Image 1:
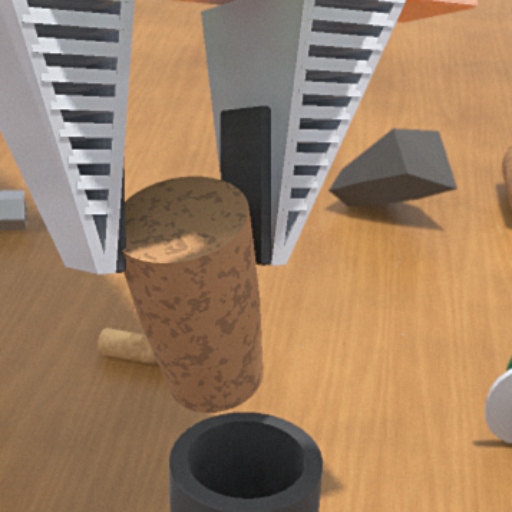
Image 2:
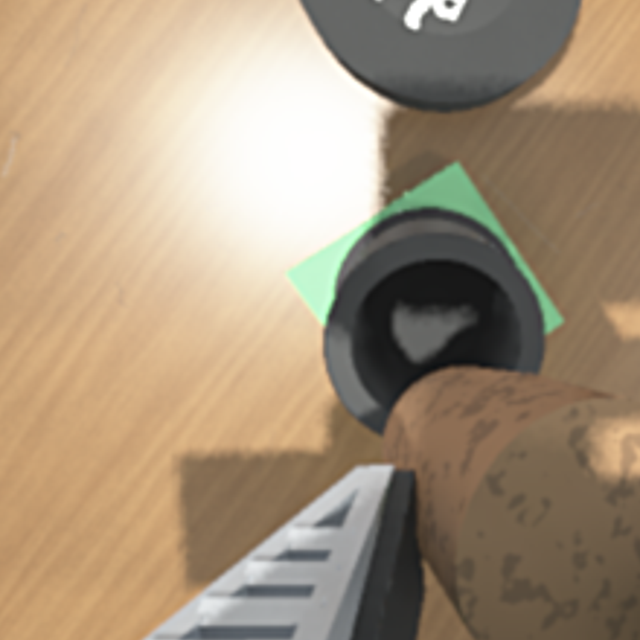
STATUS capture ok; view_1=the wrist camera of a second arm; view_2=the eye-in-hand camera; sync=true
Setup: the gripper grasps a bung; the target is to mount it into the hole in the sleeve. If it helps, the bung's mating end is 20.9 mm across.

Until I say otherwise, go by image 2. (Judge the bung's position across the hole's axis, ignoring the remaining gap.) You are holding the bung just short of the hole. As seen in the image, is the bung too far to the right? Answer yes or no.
Yes
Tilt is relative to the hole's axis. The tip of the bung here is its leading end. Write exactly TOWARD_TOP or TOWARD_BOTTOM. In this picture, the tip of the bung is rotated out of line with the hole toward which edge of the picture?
TOWARD_BOTTOM
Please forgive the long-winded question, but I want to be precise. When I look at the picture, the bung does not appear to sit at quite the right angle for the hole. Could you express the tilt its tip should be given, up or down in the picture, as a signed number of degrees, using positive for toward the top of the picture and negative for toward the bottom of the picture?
+4.3°
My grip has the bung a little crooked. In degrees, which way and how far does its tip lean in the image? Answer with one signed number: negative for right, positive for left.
13.2°
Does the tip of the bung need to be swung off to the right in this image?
Yes.
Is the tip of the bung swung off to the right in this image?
No.
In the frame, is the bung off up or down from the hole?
down
